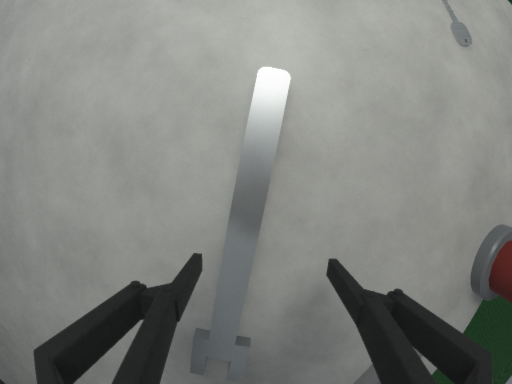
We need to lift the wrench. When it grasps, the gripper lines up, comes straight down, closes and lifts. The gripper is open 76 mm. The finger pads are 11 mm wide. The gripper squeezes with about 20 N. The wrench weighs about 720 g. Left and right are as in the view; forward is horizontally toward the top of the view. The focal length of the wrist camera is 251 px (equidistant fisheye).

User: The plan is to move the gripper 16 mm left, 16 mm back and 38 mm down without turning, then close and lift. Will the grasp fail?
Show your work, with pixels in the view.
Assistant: Open fingertips: (193, 260) and (292, 266)
Their height above the table: 5 mm
Way in: clear.
The fingers overlap it by 8 mm from their tips.
Width at the pads: 23 mm
Once gripped, the pads press on it about 10° from head-on.
Weight: about 720 g
Center of mass: (235, 269), 5 mm horizontally from the middle of where it's gripped
The pads can hold that.
Answer: No
